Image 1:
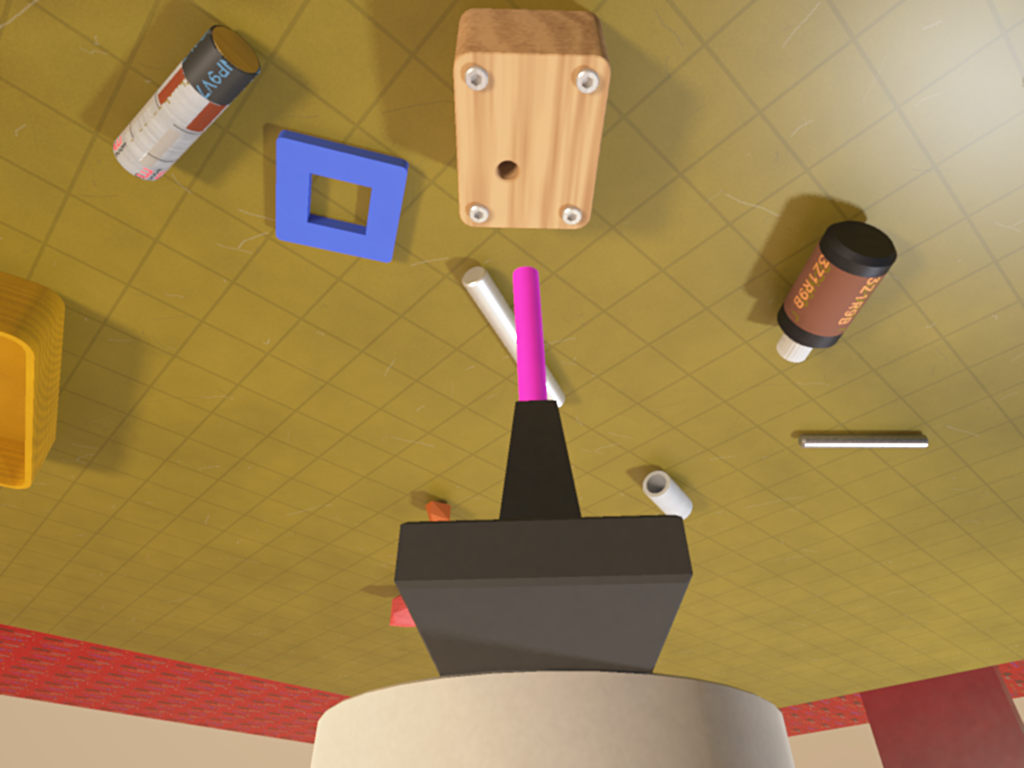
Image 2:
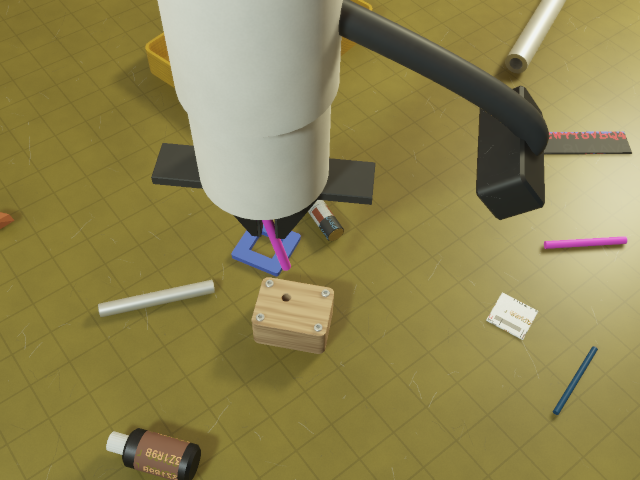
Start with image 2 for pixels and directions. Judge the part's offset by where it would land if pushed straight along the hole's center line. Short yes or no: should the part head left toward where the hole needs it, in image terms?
Yes
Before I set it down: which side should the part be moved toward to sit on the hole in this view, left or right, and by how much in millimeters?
Left, 0.8 millimeters
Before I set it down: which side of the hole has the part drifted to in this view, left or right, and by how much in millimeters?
Right, 0.8 millimeters
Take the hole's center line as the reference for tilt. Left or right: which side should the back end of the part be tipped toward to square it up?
Right
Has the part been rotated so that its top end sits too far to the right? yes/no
no
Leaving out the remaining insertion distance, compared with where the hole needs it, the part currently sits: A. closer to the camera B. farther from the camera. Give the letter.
A
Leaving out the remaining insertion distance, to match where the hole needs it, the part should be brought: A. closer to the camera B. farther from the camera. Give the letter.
B
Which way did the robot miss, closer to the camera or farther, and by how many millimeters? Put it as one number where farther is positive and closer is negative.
-4.5 mm
